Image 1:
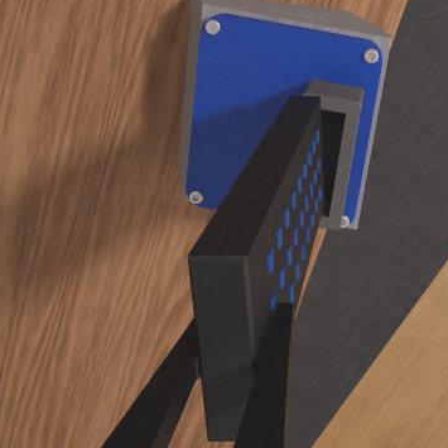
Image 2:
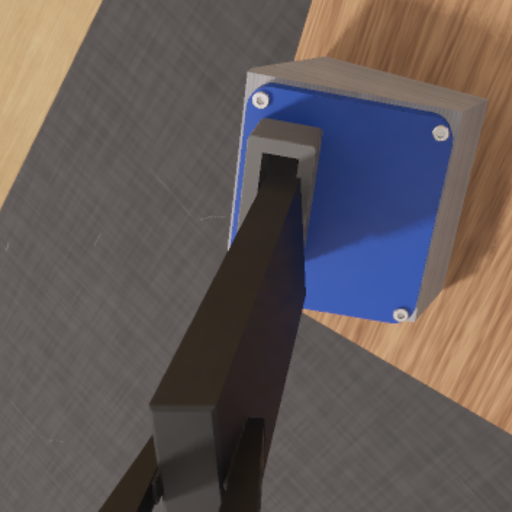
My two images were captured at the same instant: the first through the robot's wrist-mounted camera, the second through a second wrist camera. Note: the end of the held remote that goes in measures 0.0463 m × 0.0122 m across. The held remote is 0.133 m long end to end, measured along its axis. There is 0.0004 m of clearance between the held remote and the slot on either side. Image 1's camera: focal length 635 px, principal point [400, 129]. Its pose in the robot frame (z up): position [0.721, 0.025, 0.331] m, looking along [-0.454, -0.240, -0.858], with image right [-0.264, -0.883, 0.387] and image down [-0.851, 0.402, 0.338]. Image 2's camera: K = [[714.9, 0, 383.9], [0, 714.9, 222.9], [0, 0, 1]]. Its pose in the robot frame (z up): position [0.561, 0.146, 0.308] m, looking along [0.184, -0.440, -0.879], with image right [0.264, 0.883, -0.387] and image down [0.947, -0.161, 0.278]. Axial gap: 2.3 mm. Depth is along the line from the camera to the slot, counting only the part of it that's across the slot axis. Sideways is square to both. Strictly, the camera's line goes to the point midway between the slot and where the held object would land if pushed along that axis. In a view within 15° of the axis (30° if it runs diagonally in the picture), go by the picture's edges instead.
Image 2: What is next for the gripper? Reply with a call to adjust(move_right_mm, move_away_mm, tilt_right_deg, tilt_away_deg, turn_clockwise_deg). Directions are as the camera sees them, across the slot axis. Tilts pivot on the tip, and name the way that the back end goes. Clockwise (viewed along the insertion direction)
adjust(-7.4, -4.5, 0, 0, 10)
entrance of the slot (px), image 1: [321, 164]
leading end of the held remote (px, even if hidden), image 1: [307, 150]
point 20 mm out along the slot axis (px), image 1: [316, 182]
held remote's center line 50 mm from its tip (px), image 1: [288, 199]
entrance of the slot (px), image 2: [272, 217]
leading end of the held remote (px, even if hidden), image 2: [286, 237]
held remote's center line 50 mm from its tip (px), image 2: [264, 302]
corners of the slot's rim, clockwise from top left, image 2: [262, 152], [299, 159], [281, 277], [247, 271]
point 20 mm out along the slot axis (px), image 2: [263, 238]
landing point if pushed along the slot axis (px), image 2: [287, 234]
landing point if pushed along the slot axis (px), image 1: [308, 148]

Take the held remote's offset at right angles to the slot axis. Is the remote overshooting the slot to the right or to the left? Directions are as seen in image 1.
left
